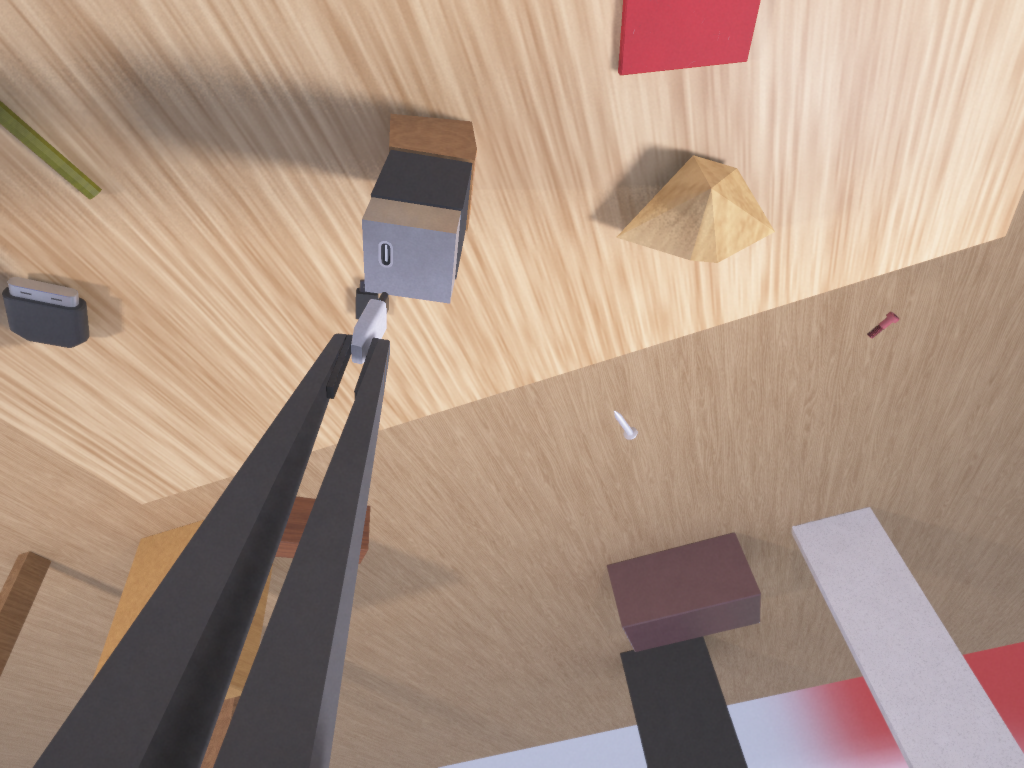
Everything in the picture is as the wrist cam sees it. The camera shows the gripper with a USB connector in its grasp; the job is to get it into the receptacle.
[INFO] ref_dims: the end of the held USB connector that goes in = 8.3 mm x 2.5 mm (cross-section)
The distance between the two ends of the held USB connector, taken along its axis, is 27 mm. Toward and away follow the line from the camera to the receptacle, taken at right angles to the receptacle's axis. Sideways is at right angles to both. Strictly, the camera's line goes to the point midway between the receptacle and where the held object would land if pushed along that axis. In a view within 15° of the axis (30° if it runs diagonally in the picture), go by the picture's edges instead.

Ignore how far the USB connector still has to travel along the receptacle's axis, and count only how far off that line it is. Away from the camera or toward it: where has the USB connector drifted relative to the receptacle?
Away from it
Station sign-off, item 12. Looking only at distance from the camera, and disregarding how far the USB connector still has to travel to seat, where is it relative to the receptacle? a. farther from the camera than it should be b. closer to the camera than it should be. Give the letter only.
a
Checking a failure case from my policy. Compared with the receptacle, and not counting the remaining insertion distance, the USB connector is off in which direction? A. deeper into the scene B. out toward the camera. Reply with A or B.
A
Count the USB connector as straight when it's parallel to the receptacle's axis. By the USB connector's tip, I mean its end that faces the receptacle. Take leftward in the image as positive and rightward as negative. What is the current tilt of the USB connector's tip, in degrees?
-6.7°
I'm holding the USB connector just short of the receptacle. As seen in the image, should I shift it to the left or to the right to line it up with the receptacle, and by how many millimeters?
To the left, 5 mm
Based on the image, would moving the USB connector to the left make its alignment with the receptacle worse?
No
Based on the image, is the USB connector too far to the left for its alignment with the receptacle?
No
